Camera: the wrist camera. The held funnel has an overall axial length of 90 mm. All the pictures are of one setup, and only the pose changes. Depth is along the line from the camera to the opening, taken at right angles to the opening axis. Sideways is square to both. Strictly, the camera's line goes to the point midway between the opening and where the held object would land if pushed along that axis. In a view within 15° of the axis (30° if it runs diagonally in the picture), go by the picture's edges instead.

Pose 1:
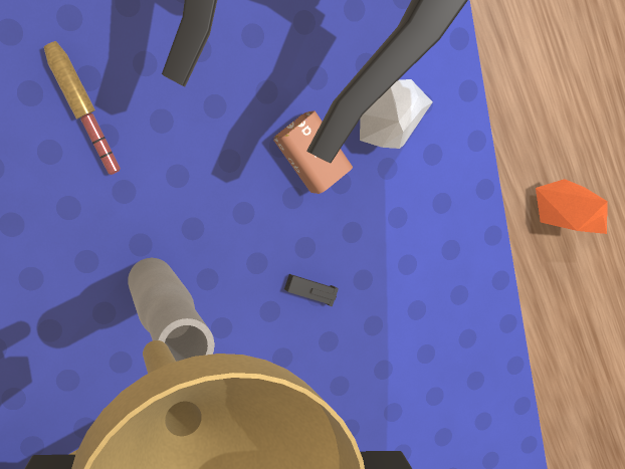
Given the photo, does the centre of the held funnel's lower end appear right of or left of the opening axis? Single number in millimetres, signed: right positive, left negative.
-9.6
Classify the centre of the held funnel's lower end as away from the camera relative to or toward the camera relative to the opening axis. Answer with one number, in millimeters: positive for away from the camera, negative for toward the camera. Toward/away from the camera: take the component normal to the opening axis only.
-6.6
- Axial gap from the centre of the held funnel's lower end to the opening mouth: 12.0 mm

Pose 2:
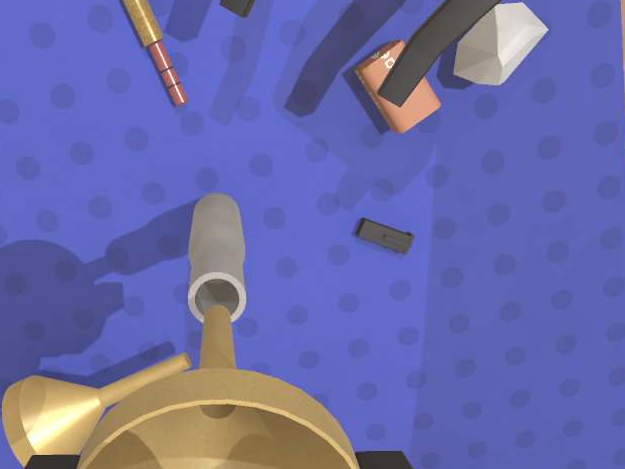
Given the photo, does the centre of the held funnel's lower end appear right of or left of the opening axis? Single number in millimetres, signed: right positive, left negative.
0.0
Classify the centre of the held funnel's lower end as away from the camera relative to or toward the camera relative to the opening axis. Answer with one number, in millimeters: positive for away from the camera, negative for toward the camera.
0.0
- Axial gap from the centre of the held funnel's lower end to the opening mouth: 14.2 mm

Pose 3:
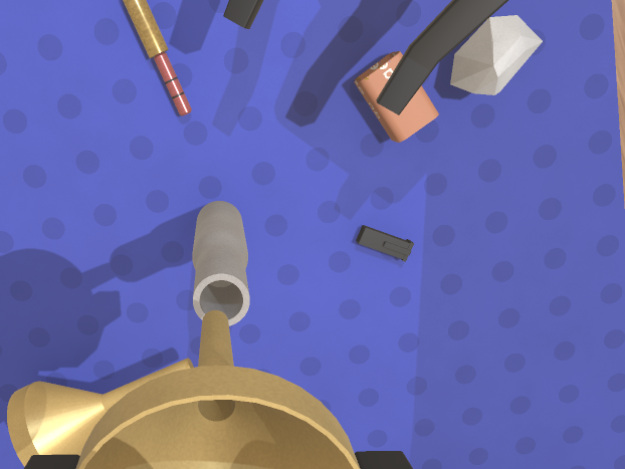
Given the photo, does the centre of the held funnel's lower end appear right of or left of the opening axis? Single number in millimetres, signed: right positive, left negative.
-2.1
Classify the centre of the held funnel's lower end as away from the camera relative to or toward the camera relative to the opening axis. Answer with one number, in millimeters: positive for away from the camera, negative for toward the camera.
+0.1
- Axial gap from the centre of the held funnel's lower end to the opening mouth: 18.4 mm
